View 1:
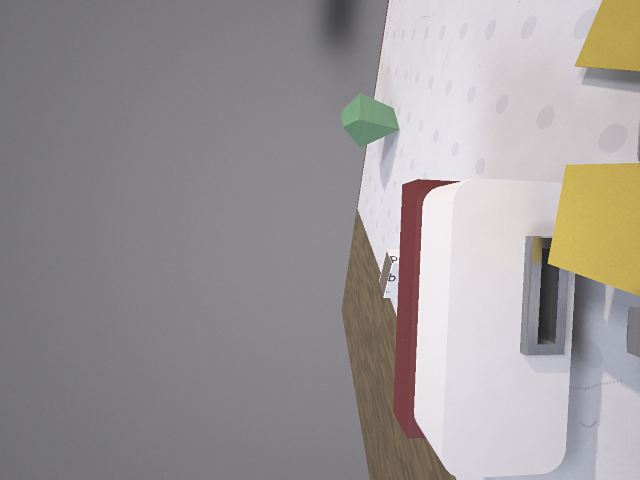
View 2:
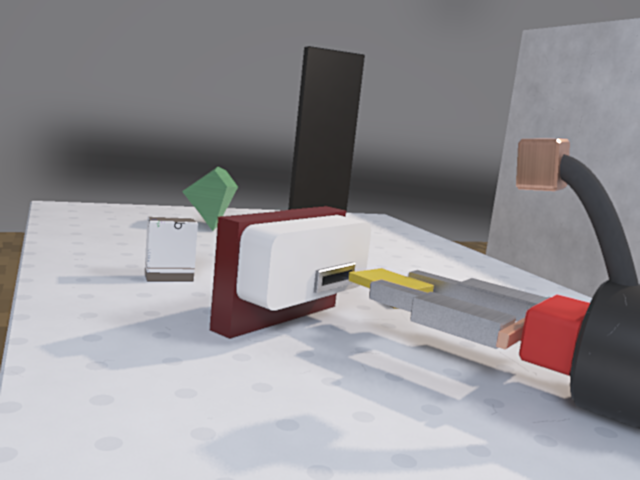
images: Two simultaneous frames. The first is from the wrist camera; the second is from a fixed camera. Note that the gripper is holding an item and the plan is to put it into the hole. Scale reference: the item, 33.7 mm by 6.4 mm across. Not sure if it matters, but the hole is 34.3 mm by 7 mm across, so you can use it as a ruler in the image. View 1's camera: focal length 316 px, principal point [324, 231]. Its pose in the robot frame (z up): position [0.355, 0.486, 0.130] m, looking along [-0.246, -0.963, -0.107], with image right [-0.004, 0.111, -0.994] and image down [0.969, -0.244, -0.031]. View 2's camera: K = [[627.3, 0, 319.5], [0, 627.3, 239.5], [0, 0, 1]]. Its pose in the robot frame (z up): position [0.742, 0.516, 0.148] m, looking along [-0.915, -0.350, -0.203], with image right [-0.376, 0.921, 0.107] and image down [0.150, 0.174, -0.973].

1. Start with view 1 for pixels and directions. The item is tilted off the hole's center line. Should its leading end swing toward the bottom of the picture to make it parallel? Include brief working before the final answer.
Leading end at [564, 215]
20 mm back along its center line: [625, 225]
If it were straight, that would be at [626, 214]
The difference has a component of 11.2 px toward the bottom of the picture
At about 3.6 px/mm, that's 11.2 / 3.6 = 3.1 mm
Its tail end leans asin(3.1 / 20) = 9° that way, so its leading end points toward the top of the picture
So: yes
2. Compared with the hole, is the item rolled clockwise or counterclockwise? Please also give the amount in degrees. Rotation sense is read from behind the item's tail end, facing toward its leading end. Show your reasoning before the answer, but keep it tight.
Across its leading end, its midline runs from [555, 263] to [574, 165]
Matched to the hole, that would run from [555, 263] to [574, 165]
So it's rolled about 0°
So: 0°
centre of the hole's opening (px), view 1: [548, 296]
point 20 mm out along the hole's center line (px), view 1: [604, 312]
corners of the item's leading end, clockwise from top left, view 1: [565, 164], [582, 165], [563, 263], [547, 263]
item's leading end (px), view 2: [365, 274]
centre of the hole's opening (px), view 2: [337, 277]
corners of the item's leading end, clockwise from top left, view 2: [349, 272], [381, 267], [380, 276], [348, 280]
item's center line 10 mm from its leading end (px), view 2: [375, 277]
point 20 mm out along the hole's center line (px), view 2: [361, 284]
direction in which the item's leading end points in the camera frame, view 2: [-0.68, -0.22, 0.70]
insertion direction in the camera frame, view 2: [-0.78, -0.21, 0.58]
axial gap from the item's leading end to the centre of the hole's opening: 4.1 mm
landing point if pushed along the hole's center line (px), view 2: [360, 272]
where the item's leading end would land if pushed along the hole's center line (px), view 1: [554, 215]
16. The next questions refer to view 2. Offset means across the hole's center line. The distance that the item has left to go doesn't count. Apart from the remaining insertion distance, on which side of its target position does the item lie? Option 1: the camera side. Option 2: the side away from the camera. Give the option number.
2
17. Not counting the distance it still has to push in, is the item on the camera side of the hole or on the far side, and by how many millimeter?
On the far side, 27.6 mm.
